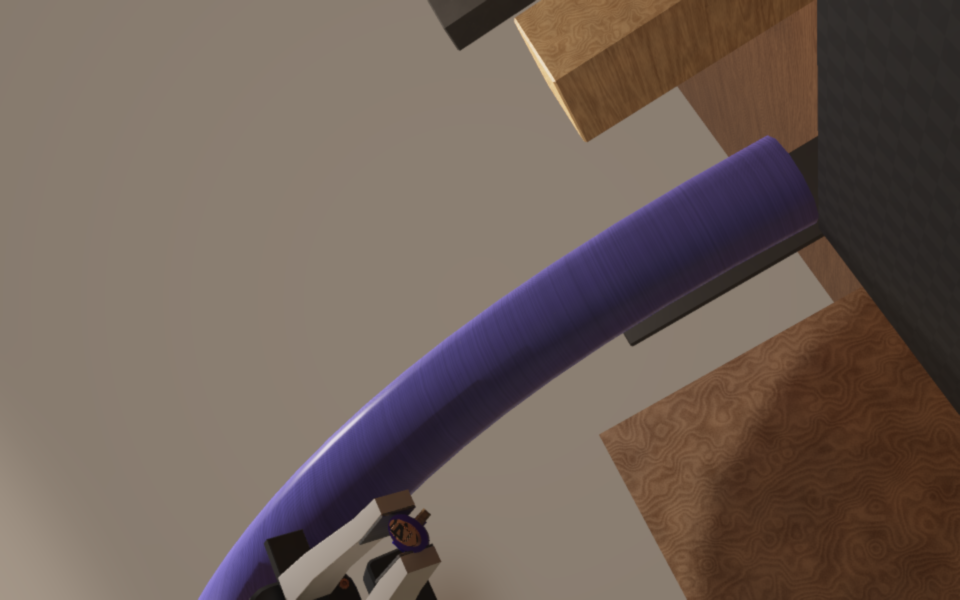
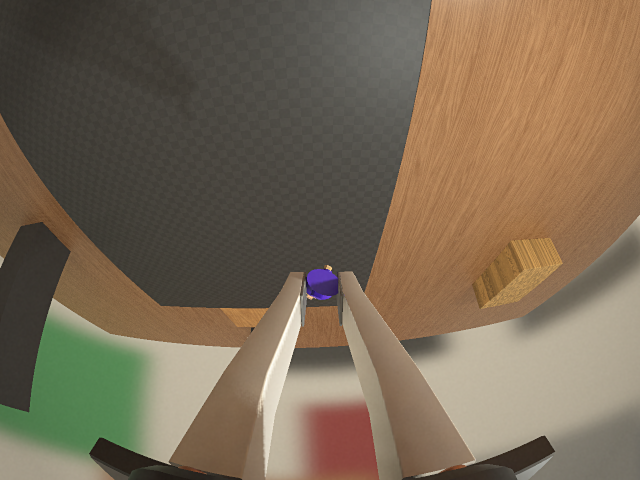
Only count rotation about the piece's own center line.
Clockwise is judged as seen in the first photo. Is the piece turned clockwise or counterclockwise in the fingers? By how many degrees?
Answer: Counterclockwise, 23.2 degrees
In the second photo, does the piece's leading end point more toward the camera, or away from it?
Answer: Away
